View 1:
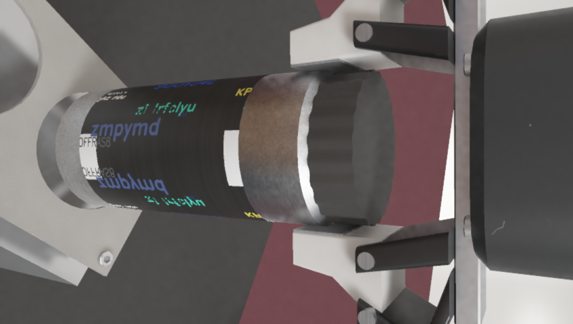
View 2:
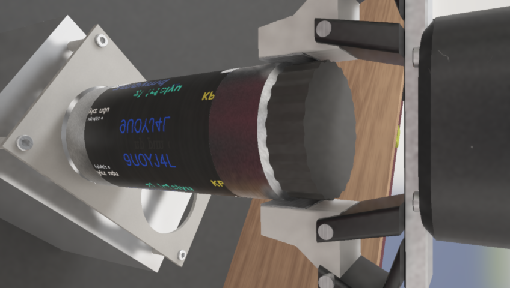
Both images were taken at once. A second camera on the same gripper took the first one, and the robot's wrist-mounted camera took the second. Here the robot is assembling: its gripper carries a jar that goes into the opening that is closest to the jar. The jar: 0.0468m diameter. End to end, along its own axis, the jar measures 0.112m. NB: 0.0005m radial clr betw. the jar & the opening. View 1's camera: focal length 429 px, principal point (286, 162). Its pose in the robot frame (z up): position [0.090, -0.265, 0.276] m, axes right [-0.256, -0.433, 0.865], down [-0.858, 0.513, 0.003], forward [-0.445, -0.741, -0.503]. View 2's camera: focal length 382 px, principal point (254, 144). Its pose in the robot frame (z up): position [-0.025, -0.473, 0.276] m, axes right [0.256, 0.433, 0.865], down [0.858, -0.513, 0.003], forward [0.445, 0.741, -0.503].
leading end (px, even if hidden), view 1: (105, 148)
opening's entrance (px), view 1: (95, 150)
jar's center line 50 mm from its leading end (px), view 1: (204, 148)
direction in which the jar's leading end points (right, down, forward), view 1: [-0.89, -0.01, 0.46]
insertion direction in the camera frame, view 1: [-0.86, 0.00, 0.50]
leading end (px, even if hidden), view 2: (110, 136)
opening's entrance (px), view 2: (107, 135)
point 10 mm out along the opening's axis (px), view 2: (121, 134)
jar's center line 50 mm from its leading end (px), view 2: (188, 134)
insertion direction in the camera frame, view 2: [-0.86, 0.00, 0.50]
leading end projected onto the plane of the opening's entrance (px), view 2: (104, 136)
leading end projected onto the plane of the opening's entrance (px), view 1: (99, 148)
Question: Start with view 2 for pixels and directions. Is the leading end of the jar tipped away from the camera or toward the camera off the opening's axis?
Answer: away
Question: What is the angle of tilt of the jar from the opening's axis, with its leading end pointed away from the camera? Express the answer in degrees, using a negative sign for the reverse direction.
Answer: 2.7
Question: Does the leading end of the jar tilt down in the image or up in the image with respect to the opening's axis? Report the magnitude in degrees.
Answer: down, 0.7°
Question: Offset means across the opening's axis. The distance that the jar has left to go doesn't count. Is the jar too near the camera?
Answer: Yes
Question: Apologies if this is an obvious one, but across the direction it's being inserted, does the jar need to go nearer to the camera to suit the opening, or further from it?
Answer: further
